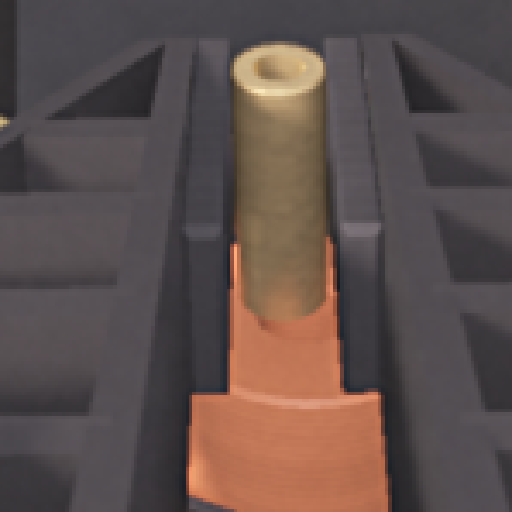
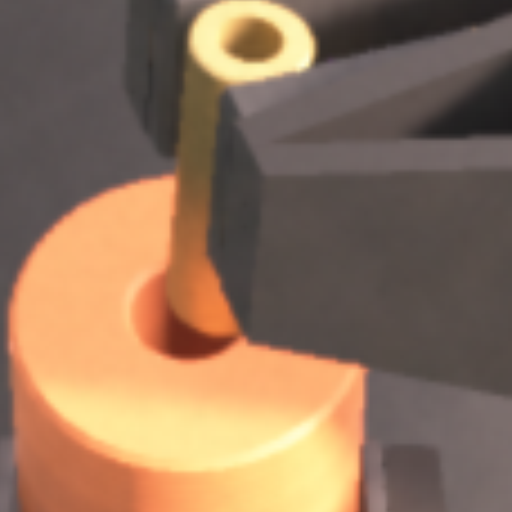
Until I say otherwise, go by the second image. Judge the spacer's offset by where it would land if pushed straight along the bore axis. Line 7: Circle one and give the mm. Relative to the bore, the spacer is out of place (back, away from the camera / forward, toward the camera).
Forward, toward the camera, 0.9 mm

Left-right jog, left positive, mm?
2.0 mm

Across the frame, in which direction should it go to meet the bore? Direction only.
left

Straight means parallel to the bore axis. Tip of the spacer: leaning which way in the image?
Left

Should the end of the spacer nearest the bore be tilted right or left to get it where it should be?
right

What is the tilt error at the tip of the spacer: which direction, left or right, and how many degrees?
Left, 4°
